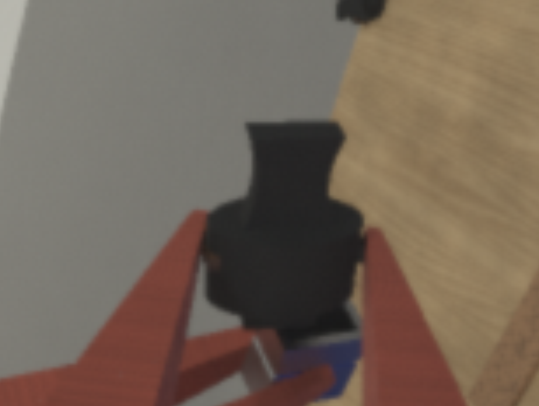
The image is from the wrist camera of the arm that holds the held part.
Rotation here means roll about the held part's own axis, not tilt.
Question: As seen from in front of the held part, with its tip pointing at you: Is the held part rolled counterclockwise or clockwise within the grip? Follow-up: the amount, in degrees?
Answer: Clockwise, 16°
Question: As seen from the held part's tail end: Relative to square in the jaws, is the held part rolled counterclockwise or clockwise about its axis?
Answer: Counterclockwise
